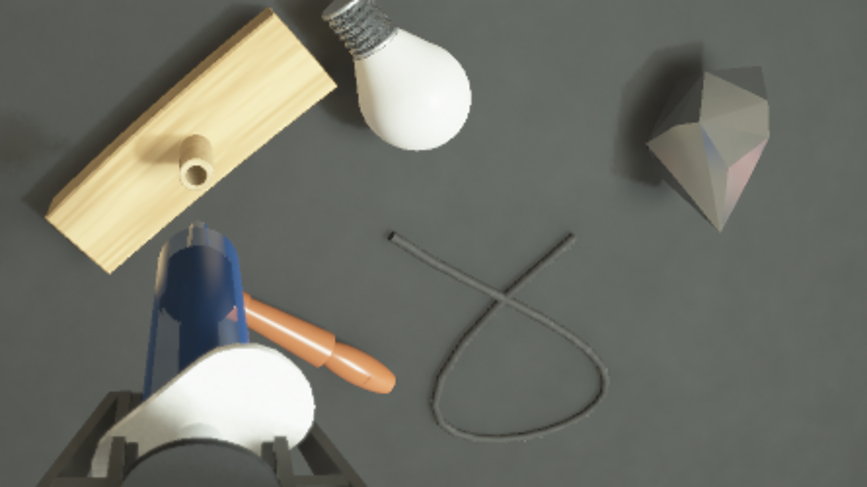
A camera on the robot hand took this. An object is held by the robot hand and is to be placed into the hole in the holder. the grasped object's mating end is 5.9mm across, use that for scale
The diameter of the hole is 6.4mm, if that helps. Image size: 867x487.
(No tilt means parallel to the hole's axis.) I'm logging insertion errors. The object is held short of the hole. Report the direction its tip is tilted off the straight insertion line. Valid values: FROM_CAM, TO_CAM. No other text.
FROM_CAM
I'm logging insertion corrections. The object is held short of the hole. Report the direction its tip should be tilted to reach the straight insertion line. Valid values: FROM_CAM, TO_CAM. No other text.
TO_CAM
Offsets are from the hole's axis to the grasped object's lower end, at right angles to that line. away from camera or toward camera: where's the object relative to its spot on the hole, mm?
away from camera, 4.5 mm
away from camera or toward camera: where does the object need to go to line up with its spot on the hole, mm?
toward camera, 4.5 mm
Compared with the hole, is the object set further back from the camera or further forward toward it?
Further back
